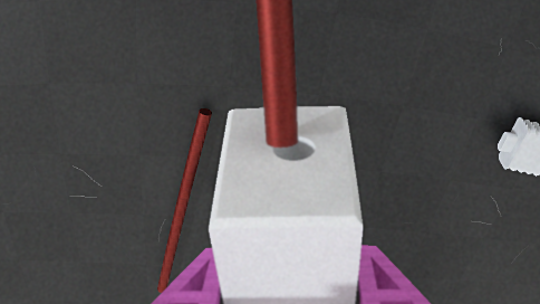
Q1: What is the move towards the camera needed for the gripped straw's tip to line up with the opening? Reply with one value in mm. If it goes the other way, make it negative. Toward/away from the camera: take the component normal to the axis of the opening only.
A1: +1.0
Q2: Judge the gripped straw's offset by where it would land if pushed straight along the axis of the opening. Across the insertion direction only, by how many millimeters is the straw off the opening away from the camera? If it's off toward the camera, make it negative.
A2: +1.0 mm
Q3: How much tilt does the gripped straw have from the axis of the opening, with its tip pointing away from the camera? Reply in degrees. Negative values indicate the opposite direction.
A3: -13
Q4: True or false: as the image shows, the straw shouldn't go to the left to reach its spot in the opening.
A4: True
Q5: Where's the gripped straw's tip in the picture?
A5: (282, 141)
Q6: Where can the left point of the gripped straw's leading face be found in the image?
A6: (265, 142)
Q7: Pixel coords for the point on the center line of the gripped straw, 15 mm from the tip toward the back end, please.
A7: (276, 43)
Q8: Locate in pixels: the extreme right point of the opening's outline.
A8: (315, 147)
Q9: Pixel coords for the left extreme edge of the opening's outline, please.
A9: (272, 149)
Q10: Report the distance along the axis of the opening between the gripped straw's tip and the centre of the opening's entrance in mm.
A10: 0.6 mm
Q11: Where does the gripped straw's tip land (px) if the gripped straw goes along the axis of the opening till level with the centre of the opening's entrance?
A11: (282, 144)
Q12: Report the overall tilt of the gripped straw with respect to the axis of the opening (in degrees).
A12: 13°
